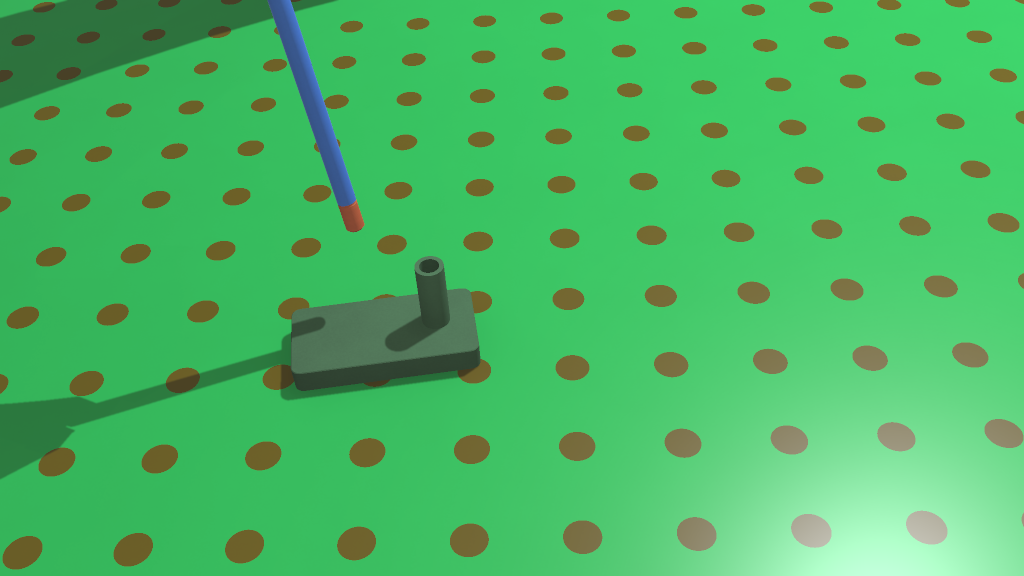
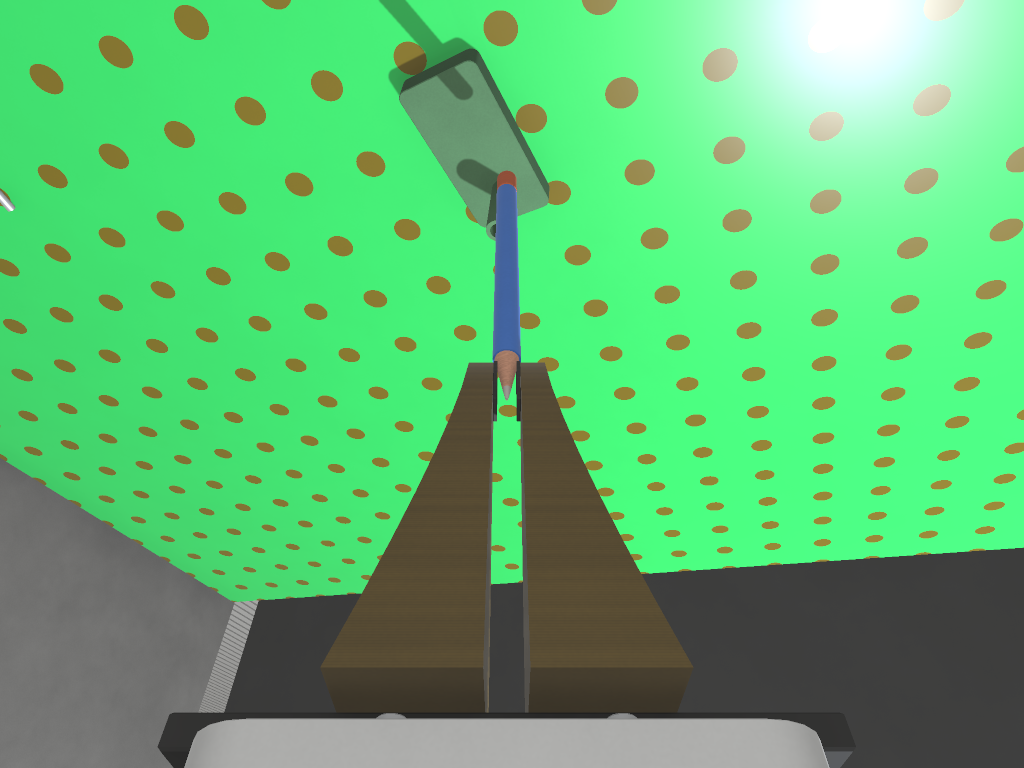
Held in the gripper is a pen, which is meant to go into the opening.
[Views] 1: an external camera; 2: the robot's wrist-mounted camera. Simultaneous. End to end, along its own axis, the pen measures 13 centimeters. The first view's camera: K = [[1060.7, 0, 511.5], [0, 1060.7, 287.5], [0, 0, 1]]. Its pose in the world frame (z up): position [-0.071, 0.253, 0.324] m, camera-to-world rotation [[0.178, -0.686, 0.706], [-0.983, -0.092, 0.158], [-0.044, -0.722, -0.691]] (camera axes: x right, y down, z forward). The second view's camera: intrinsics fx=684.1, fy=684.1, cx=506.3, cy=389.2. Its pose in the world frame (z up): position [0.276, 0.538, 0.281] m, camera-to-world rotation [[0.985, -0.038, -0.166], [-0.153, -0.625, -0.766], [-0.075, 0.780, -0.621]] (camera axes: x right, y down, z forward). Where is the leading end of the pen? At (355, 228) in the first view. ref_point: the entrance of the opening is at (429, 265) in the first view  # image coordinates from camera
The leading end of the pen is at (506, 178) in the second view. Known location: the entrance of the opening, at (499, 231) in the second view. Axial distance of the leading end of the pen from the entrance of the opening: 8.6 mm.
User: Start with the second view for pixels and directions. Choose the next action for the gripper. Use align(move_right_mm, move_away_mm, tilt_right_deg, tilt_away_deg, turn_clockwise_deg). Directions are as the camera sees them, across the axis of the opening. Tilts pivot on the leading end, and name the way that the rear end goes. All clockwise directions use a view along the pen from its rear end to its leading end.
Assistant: align(-0.4, 32.8, -3, 11, 0)
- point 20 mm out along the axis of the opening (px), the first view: (423, 227)
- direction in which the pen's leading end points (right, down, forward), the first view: [0.19, 0.79, 0.58]
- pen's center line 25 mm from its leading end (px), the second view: (506, 207)
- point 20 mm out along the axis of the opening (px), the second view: (495, 261)
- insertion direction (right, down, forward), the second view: [0.07, -0.78, 0.62]
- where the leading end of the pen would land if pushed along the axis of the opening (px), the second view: (508, 166)
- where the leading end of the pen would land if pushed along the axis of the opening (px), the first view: (359, 244)
